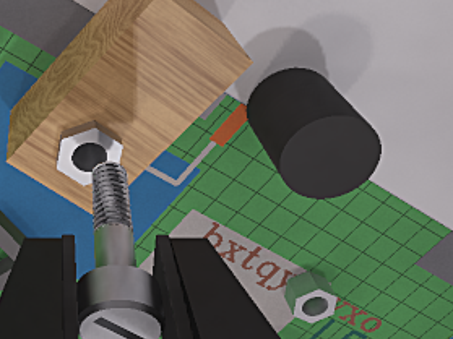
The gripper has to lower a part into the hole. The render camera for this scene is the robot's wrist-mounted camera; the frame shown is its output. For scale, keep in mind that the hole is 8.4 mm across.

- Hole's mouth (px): (89, 157)
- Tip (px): (109, 173)
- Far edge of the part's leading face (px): (111, 184)
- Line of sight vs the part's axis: 50°
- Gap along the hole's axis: 6.8 mm
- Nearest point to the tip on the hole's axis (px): (92, 178)
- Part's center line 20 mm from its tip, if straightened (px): (122, 248)
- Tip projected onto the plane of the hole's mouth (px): (105, 152)
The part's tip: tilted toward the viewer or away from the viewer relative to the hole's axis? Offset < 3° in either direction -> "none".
Toward
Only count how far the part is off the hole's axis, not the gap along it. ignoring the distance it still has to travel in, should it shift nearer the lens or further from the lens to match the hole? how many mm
further from the lens, 0.7 mm
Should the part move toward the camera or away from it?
away
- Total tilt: 9°
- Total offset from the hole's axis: 3.9 mm
